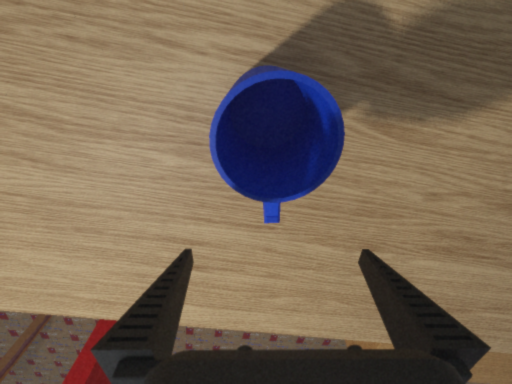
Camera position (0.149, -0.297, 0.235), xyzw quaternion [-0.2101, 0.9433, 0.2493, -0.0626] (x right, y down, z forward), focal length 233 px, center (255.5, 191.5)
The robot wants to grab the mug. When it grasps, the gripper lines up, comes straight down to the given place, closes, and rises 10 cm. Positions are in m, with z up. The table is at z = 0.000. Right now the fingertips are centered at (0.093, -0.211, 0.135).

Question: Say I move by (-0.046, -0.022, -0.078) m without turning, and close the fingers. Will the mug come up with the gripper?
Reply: No

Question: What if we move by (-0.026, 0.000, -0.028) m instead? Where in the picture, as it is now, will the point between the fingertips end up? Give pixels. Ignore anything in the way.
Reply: (305, 238)

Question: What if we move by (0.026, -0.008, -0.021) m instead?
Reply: (244, 209)

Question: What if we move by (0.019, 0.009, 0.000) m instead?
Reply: (241, 255)

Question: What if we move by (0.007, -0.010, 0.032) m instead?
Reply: (280, 289)
